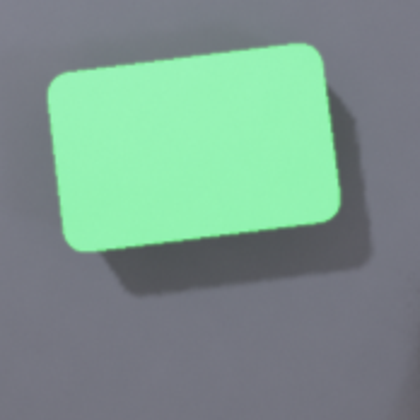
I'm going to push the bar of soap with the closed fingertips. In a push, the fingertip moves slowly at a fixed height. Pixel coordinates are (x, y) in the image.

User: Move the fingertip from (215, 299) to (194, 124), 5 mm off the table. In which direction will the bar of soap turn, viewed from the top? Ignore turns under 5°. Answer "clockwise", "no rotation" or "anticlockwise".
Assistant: no rotation
